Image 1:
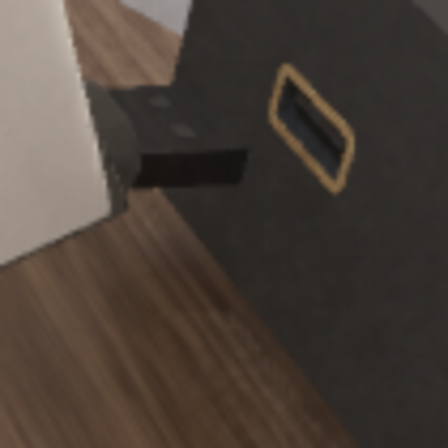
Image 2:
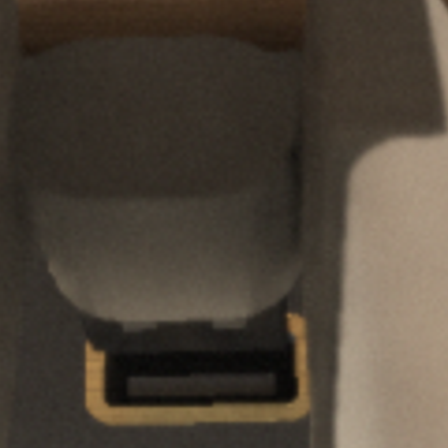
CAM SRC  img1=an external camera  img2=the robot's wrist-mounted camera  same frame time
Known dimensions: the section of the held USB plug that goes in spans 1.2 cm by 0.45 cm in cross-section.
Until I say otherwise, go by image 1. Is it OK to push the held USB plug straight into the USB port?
Yes. It's lined up and straight, so push it straight in.

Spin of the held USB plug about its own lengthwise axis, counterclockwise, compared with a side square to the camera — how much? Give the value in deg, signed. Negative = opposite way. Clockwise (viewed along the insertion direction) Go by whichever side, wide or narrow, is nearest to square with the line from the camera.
-34
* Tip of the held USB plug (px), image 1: [218, 133]
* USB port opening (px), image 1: [310, 127]
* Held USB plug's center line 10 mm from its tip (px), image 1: [126, 137]
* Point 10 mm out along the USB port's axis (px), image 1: [220, 132]
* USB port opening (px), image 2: [200, 369]
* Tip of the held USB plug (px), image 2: [190, 318]
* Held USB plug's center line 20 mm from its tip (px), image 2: [166, 199]
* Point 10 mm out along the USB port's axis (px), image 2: [190, 321]
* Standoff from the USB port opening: 0.0102 m
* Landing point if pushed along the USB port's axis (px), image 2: [200, 367]
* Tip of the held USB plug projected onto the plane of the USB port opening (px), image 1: [310, 128]
